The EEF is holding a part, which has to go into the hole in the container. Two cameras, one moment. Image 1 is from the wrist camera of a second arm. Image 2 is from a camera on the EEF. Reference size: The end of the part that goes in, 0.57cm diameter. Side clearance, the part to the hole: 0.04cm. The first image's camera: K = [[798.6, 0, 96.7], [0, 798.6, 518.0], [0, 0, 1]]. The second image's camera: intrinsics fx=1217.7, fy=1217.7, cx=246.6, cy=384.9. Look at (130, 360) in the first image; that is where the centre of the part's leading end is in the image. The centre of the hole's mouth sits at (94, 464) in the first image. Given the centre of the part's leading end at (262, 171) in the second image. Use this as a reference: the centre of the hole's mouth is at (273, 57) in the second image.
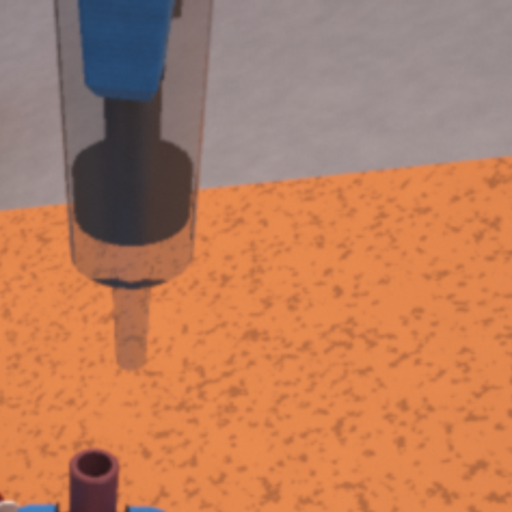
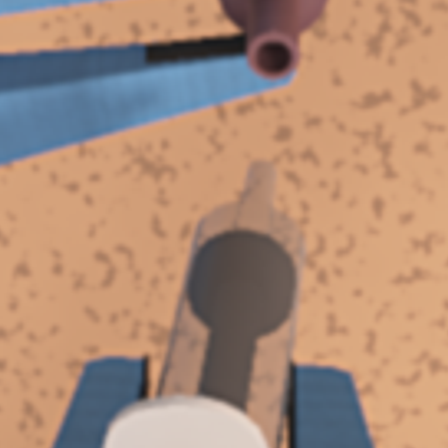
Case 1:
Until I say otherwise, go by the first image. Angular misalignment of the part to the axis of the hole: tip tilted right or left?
right
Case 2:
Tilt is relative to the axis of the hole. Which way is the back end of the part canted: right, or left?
It's canted left.
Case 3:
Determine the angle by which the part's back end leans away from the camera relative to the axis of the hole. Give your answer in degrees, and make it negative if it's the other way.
-5
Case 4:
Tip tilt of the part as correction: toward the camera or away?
As correction, the tip should be tilted 5° toward the camera.
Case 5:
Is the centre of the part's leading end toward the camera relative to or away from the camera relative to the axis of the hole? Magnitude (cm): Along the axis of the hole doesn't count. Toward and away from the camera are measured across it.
toward, 0.20 cm
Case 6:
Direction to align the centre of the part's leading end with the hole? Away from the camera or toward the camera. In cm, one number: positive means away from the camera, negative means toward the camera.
+0.20
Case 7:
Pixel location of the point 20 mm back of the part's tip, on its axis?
(131, 249)
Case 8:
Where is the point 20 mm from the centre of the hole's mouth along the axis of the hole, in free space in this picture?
(97, 376)
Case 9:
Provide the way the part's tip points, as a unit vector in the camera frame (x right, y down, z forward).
[0.03, 0.59, 0.81]
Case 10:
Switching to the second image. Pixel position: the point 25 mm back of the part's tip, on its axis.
(245, 268)
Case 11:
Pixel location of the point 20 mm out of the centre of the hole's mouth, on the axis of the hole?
(273, 125)
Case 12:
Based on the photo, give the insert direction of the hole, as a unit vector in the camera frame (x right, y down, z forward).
[0.01, -0.72, 0.69]
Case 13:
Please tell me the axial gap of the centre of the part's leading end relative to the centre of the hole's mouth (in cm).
2.50 cm
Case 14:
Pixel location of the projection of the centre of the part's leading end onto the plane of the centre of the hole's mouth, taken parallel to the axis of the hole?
(263, 84)
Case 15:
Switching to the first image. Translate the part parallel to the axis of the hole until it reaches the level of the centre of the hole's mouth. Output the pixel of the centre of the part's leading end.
(122, 473)
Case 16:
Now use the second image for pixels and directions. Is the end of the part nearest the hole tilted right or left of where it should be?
right
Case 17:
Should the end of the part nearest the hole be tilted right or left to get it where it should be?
left
